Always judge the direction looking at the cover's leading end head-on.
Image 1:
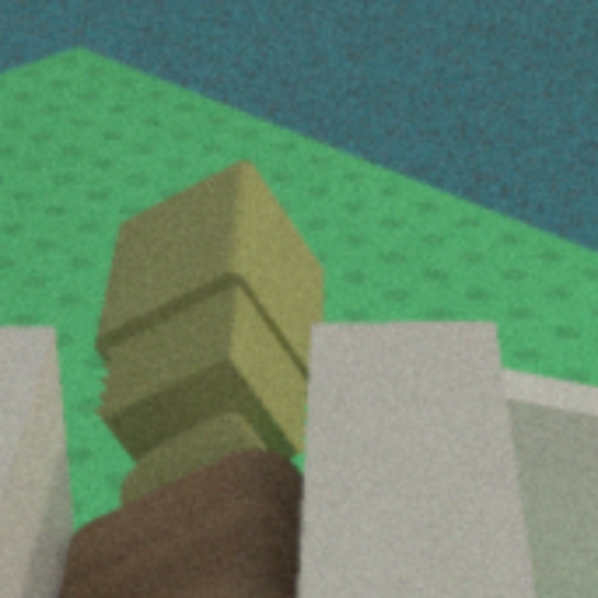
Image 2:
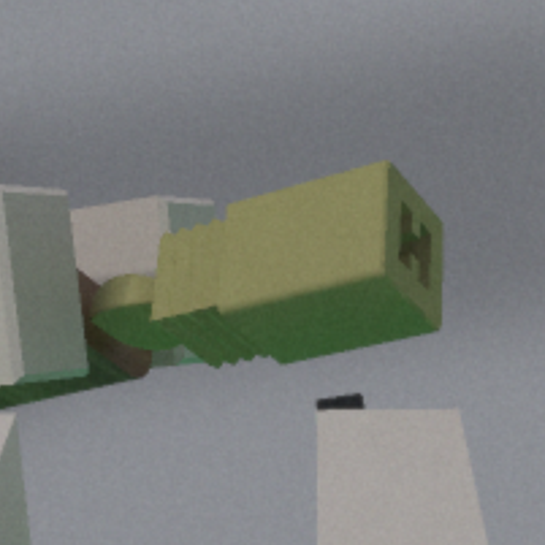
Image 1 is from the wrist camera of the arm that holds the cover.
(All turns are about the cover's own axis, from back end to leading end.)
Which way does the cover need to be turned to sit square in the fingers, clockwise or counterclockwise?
counterclockwise
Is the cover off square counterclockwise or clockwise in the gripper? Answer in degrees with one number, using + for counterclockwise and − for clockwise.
-29
